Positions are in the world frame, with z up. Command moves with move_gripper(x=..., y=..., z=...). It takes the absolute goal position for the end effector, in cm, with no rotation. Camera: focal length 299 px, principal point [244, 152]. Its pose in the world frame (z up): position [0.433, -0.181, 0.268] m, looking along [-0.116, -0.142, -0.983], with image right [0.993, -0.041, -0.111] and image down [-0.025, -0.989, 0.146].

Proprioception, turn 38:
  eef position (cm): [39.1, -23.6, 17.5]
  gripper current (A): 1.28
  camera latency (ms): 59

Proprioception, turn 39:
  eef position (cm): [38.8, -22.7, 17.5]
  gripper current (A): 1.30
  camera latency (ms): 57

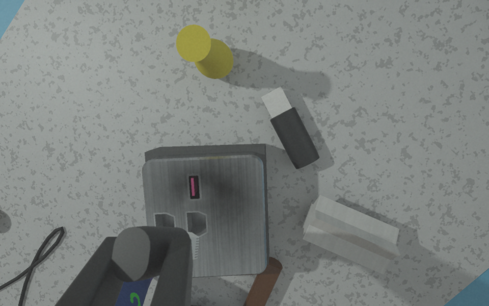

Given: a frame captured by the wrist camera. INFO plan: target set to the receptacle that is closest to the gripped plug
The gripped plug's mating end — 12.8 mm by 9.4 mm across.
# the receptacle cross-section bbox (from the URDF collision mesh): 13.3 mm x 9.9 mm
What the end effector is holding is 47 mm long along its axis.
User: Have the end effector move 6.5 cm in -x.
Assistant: move_gripper(x=32.3, y=-22.7, z=17.5)
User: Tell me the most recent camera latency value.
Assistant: 57 ms
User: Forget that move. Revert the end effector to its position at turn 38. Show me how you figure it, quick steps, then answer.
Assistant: Now at [38.8, -22.7, 17.5]
Move by [0.3, -0.9, 0.0]
x: 38.8 + 0.3 = 39.1
y: -22.7 - 0.9 = -23.6
z: 17.5 + 0.0 = 17.5
Final answer: move_gripper(x=39.1, y=-23.6, z=17.5)
